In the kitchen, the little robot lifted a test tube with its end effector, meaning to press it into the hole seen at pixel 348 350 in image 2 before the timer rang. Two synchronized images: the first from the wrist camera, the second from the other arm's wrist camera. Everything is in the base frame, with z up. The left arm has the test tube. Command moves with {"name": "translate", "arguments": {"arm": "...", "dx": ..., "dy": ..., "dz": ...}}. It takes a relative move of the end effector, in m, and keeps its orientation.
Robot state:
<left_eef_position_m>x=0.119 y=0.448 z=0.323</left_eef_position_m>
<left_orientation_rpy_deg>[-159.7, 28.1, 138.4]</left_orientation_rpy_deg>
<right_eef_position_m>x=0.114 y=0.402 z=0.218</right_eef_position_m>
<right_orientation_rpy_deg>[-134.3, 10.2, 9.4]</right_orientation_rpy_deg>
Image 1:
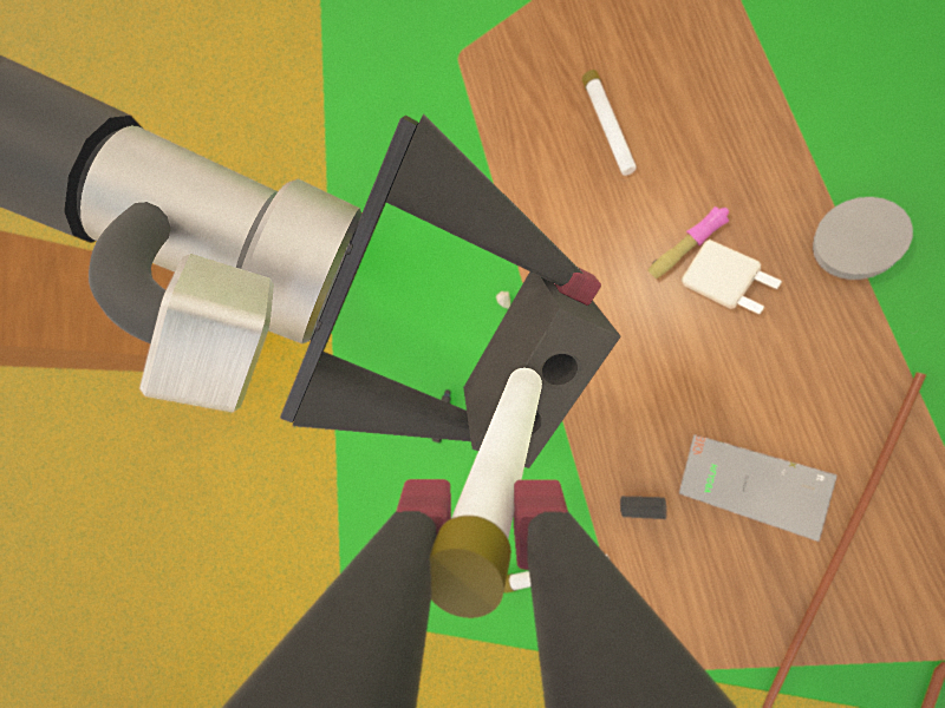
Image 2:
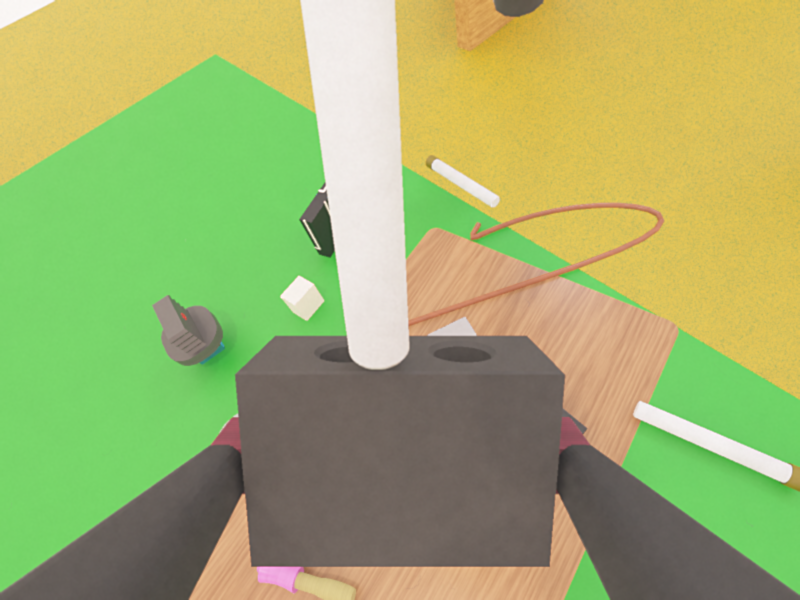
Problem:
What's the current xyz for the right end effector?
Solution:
x=0.114 y=0.402 z=0.218
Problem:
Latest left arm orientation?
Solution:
[-159.7, 28.1, 138.4]
